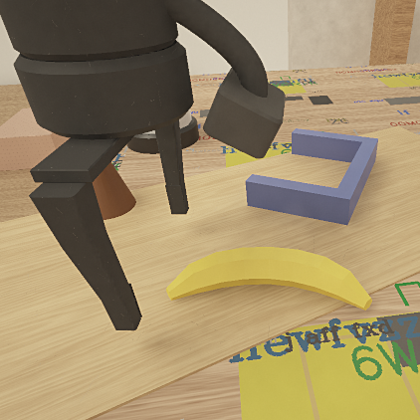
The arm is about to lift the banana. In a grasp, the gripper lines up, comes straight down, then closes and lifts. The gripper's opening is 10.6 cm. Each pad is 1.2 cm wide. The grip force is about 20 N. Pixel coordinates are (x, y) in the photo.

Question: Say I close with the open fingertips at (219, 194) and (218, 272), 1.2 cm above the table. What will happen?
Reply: A finger hits the banana on the way in.
